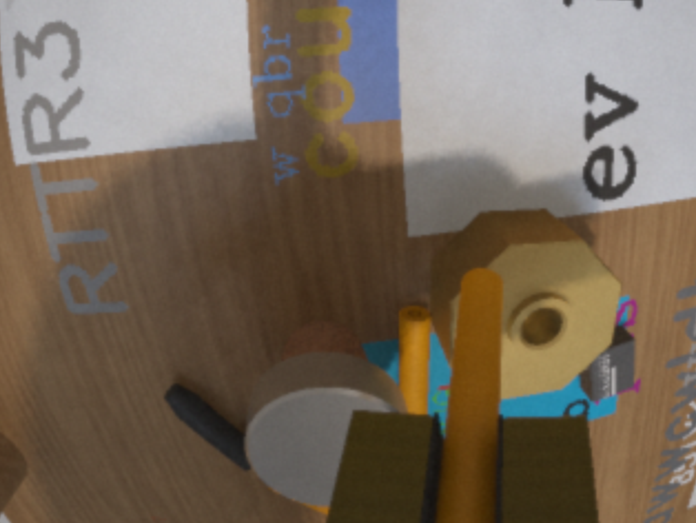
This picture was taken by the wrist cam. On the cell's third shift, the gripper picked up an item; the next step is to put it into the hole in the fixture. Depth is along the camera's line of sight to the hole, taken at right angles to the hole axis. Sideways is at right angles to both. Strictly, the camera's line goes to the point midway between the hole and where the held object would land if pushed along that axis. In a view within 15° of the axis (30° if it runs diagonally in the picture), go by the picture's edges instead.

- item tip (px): [482, 283]
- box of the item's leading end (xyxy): [461, 268, 503, 298]
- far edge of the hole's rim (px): [553, 342]
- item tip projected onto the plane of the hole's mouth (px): [475, 272]

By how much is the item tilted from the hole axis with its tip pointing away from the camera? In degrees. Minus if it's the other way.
-2.8

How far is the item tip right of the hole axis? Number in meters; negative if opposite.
-0.0062

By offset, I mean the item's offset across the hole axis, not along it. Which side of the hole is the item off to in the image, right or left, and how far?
Left, 6.2 mm

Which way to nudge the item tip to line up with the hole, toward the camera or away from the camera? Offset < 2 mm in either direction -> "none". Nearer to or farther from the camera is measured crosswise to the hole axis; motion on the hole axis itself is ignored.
away

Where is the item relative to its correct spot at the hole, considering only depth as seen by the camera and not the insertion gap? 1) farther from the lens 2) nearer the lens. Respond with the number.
2

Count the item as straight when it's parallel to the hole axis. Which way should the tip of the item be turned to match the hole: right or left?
Left

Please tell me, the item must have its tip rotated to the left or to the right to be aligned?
To the left.
